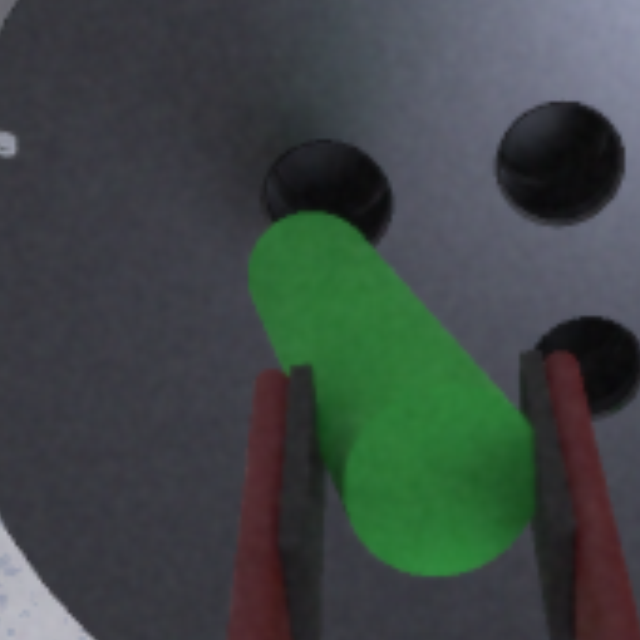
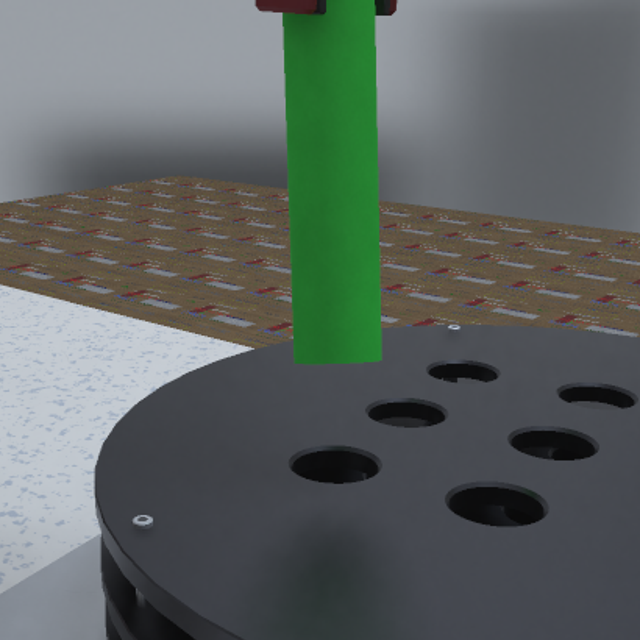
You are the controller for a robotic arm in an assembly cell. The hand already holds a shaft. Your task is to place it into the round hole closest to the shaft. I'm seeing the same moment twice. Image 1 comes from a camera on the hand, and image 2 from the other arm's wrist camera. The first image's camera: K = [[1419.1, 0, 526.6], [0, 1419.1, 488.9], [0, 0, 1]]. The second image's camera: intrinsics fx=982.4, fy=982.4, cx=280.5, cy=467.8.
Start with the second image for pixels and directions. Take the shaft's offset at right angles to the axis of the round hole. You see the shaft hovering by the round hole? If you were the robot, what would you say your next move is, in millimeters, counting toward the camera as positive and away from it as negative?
-2.4 mm
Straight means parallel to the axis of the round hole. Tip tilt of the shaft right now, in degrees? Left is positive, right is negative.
-3°
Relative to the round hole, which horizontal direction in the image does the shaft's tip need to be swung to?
Left
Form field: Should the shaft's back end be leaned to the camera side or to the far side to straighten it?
The back end should be leaned 15° to the camera side.
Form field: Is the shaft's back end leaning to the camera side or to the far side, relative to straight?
The back end leans 15° to the far side.
